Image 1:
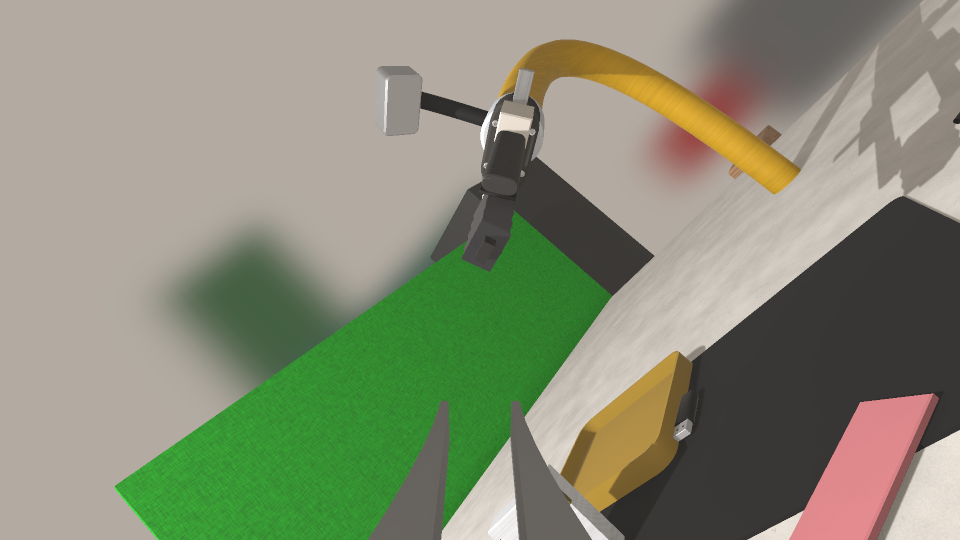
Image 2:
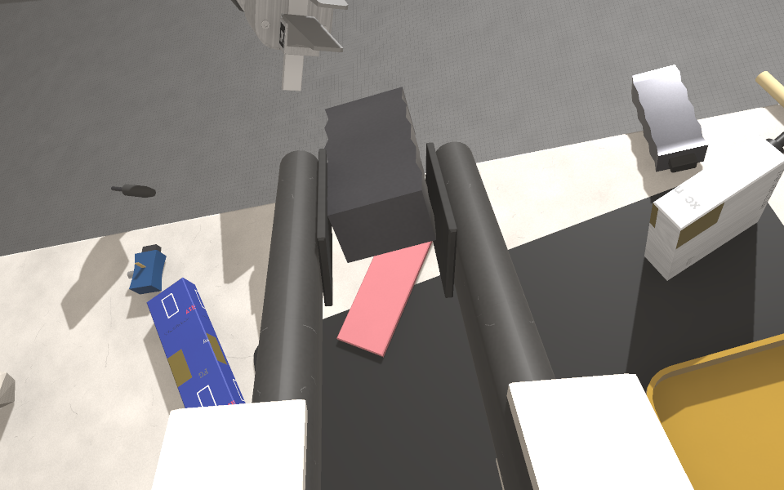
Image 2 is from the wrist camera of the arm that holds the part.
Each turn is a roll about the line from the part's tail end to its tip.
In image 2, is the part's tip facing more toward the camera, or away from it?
Away
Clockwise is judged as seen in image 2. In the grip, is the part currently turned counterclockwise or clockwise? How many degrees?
Counterclockwise, 14.1°
